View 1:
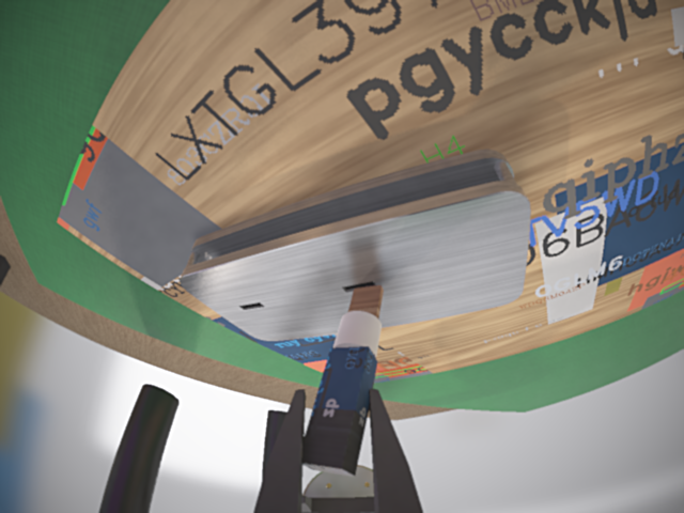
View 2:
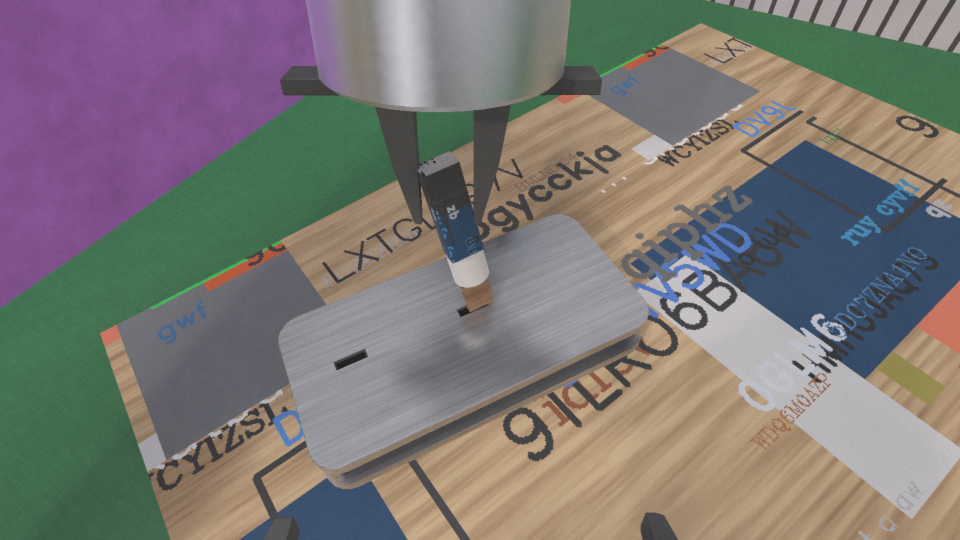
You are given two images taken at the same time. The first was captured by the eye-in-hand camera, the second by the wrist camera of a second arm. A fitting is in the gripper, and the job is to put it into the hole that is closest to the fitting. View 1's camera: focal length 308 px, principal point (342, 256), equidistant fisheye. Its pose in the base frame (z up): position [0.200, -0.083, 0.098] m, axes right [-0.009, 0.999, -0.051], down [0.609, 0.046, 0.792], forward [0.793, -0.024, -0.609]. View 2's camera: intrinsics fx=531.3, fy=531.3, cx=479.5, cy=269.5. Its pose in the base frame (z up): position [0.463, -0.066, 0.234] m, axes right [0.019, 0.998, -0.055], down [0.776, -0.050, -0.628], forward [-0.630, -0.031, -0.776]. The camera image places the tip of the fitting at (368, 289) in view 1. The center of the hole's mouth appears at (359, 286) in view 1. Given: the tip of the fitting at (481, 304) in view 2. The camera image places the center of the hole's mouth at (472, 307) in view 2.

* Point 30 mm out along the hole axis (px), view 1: (357, 350)
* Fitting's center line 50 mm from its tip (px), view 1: (345, 393)
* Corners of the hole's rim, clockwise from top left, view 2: (458, 310), (483, 299), (486, 304), (461, 315)
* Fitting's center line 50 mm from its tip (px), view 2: (454, 221)
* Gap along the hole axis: 1.2 mm
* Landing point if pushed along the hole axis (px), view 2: (481, 306)
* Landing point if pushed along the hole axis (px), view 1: (368, 286)
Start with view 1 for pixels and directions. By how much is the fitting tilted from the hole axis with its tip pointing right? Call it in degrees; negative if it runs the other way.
+9
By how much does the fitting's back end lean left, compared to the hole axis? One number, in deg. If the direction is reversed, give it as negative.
+9
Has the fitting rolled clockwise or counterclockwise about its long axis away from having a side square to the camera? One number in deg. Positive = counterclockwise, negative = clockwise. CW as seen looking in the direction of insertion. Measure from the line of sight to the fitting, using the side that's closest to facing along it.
+28
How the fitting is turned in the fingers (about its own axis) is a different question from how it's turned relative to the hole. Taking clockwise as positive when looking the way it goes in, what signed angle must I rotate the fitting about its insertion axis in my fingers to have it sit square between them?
24°
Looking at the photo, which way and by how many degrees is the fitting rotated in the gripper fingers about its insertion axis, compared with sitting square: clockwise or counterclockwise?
counterclockwise, 24°
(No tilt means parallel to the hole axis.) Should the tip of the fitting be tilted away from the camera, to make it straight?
No
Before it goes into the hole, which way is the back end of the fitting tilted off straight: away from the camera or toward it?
The back end is tilted 11° toward the camera.
